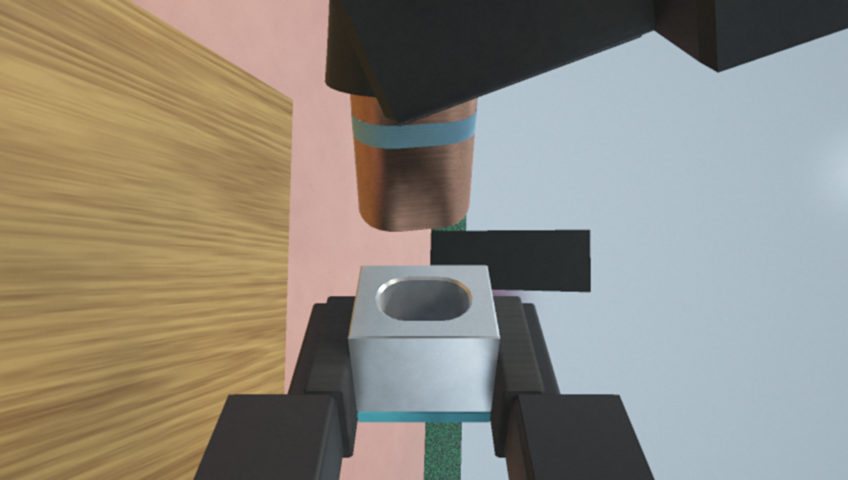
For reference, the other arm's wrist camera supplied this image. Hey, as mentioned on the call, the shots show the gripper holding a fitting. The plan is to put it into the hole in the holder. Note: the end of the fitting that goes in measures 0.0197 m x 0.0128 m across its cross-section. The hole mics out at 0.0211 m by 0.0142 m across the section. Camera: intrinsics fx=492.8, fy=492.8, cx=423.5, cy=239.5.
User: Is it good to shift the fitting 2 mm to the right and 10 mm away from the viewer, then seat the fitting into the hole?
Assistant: Not yet. Turn the fitting 11° clockwise, as seen from its rear end. Then make that move, and guide it straight in.

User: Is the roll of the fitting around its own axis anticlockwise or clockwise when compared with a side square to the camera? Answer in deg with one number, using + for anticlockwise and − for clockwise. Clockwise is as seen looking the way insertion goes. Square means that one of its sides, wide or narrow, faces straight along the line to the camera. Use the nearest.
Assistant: +10
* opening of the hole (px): (424, 297)
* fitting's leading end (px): (414, 210)
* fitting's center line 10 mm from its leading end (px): (414, 160)
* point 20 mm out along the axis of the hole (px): (424, 224)
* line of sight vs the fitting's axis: 57°
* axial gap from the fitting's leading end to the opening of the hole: 29 mm
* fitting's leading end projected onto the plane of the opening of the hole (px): (416, 329)
